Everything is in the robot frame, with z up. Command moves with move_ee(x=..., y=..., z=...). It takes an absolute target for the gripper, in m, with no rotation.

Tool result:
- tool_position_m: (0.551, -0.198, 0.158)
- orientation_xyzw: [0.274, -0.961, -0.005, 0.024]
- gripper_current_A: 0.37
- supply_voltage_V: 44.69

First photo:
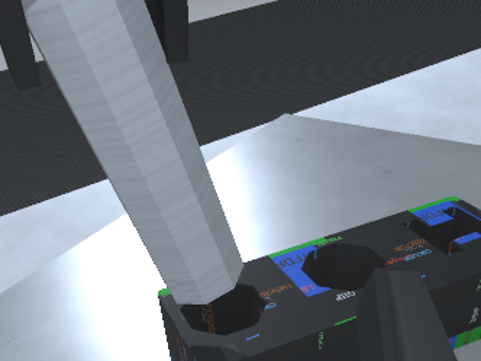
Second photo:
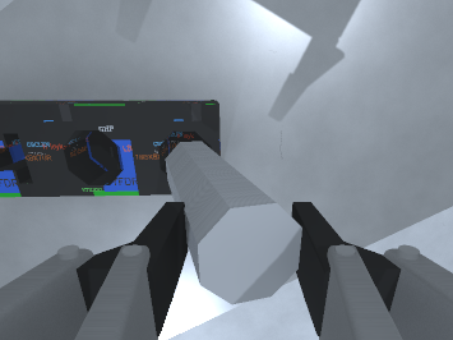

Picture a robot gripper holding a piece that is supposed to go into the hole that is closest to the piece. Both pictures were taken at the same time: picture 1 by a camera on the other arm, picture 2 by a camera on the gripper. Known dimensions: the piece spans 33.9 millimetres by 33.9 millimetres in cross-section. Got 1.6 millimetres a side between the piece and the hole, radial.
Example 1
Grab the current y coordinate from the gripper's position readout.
-0.198 m
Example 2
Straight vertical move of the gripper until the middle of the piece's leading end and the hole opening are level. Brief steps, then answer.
Now at (0.551, -0.198, 0.158)
Move by (0.000, 0.000, -0.018)
x: 0.551 + 0.000 = 0.551
y: -0.198 + 0.000 = -0.198
z: 0.158 - 0.018 = 0.140
=> move_ee(x=0.551, y=-0.198, z=0.140)
